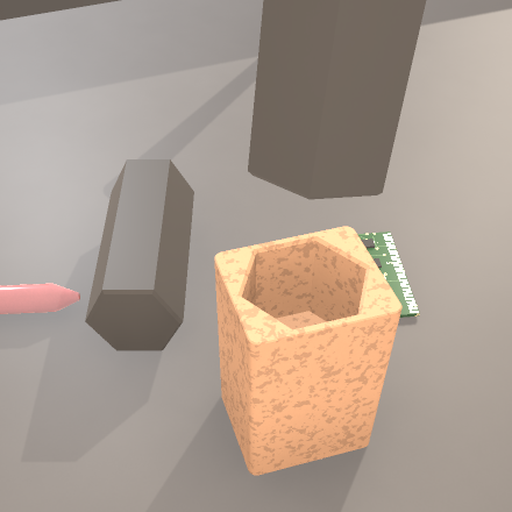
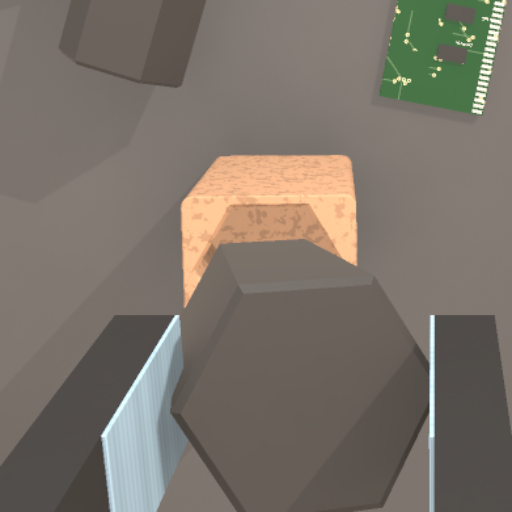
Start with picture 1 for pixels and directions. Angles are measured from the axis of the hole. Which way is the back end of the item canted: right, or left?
It's canted right.
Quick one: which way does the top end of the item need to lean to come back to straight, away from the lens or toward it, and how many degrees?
Toward the lens, 13°
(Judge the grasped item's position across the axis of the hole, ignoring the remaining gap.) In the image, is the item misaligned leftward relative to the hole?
No
